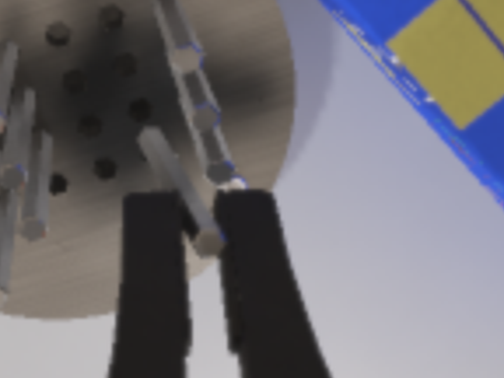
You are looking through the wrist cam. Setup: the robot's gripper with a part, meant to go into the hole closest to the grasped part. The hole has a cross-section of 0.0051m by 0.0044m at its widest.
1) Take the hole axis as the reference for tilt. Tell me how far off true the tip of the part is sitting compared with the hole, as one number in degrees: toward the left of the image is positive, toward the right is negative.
6°

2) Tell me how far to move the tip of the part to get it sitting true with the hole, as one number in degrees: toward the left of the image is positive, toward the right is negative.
-6°
